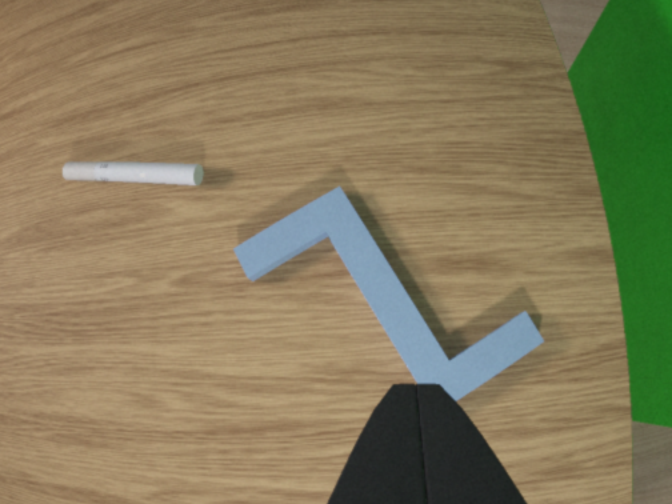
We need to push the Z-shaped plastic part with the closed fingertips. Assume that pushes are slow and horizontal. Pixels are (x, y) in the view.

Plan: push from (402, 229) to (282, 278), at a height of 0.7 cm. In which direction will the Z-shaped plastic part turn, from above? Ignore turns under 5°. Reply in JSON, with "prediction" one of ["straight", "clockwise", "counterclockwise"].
{"prediction": "counterclockwise"}
